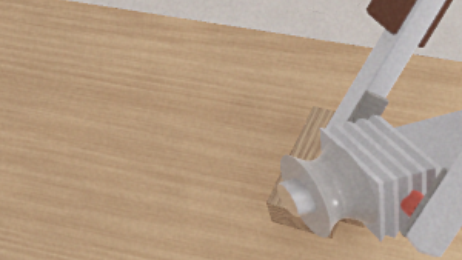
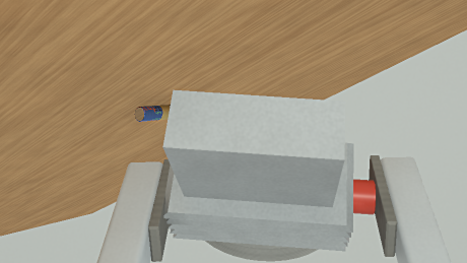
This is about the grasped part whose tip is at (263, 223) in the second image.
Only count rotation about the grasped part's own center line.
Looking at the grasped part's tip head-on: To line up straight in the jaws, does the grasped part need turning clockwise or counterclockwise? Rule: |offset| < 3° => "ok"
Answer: clockwise
